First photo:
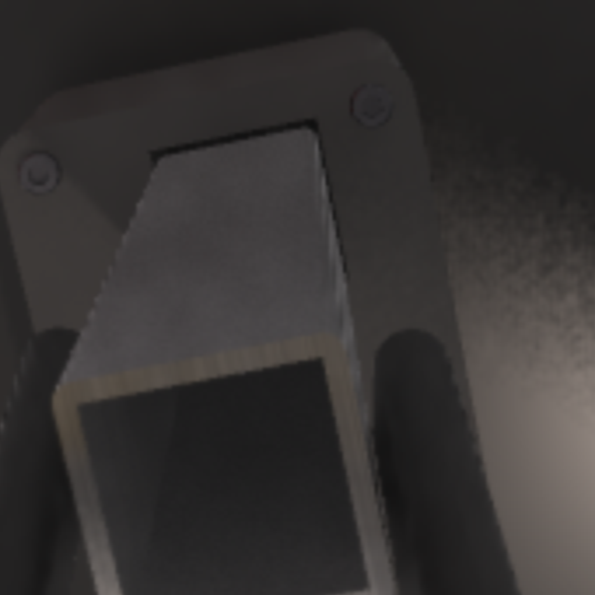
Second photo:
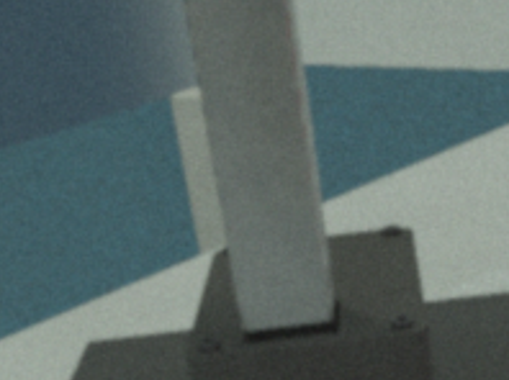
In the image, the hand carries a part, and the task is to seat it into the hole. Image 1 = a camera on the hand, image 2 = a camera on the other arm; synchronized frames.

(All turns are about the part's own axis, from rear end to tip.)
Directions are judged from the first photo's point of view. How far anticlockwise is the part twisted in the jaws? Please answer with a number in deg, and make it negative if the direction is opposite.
12
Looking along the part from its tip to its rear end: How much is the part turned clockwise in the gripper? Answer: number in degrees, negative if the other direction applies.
12
